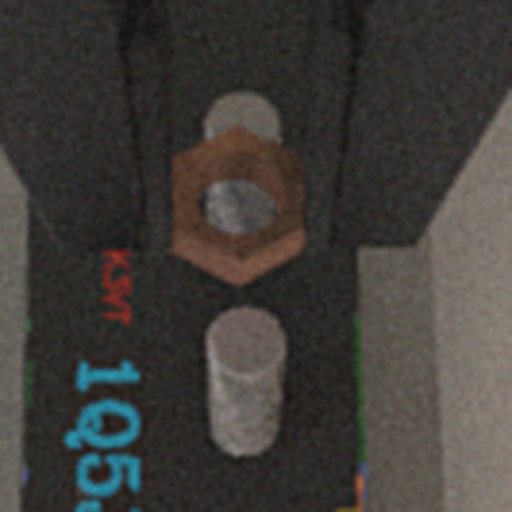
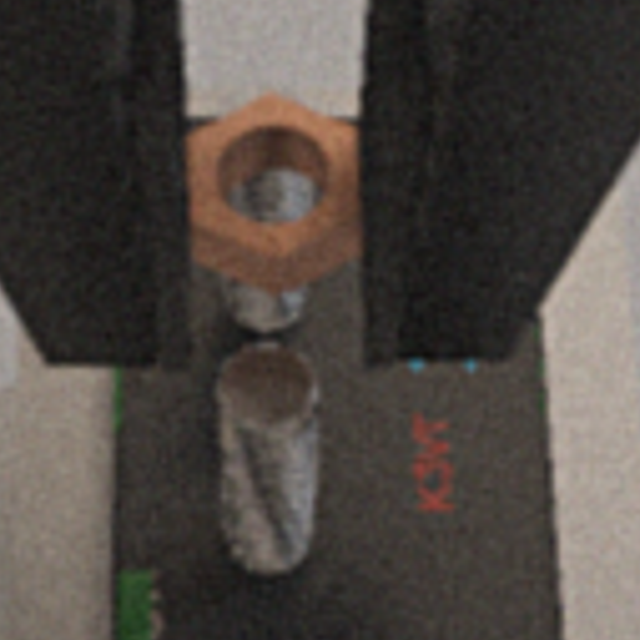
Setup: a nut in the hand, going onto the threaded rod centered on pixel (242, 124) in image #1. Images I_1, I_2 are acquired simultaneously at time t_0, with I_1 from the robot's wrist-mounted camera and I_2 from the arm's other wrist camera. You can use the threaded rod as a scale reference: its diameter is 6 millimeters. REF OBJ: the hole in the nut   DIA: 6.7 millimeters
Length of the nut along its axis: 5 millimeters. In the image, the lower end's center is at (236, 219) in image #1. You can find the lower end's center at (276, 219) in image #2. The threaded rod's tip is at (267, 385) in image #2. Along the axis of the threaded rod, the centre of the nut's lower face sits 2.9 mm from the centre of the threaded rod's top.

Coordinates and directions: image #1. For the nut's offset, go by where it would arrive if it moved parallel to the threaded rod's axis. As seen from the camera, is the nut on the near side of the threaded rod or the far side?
near
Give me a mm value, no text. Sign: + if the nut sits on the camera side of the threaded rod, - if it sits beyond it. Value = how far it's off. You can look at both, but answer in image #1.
9.5
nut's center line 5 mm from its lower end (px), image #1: (239, 192)
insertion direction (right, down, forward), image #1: [0.00, 0.31, 0.95]
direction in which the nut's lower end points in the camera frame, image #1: [-0.05, 0.32, 0.95]
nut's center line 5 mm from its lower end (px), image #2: (273, 174)
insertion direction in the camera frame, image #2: [0.00, 0.39, 0.92]
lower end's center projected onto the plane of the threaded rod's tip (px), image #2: (276, 244)
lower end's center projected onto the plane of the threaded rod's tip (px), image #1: (236, 234)
